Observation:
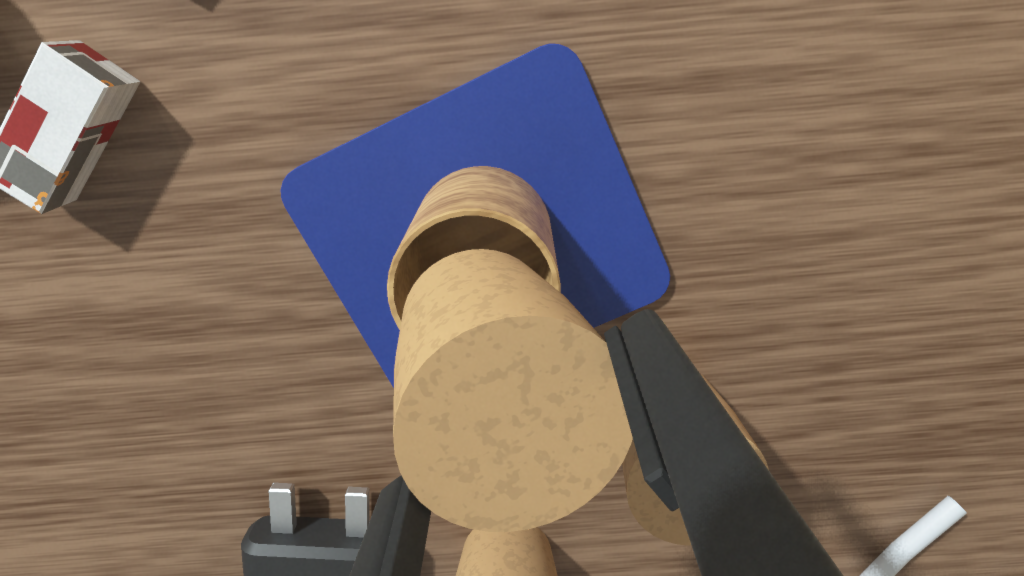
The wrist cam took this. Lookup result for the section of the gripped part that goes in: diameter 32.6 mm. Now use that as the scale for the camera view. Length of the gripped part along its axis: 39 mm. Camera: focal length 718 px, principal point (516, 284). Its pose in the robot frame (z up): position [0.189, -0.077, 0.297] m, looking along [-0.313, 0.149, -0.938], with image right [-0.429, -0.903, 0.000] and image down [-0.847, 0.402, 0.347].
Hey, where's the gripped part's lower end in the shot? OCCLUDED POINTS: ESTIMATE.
(477, 319)
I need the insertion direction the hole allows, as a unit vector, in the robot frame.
[0.00, 0.00, -1.00]
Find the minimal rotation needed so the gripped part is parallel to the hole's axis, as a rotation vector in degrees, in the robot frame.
[-10, 5, 0]
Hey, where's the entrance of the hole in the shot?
(473, 293)
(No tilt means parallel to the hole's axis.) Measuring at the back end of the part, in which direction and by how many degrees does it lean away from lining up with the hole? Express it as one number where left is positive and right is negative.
-11°
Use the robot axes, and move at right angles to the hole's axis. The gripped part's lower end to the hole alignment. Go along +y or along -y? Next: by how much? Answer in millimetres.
+y, 1.0 mm
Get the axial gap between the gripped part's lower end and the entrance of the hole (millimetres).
12.7 mm
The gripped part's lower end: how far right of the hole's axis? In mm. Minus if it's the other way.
1.4
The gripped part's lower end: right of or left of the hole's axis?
Right
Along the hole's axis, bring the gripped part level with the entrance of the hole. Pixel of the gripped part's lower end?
(480, 295)
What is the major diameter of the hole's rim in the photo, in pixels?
161 px
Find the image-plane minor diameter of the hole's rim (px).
149 px
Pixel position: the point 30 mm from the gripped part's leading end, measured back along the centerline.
(506, 398)
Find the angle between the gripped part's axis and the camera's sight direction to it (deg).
25 degrees
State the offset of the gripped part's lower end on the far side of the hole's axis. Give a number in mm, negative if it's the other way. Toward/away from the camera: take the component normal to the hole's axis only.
0.2
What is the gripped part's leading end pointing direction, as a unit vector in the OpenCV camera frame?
[-0.20, -0.35, 0.92]
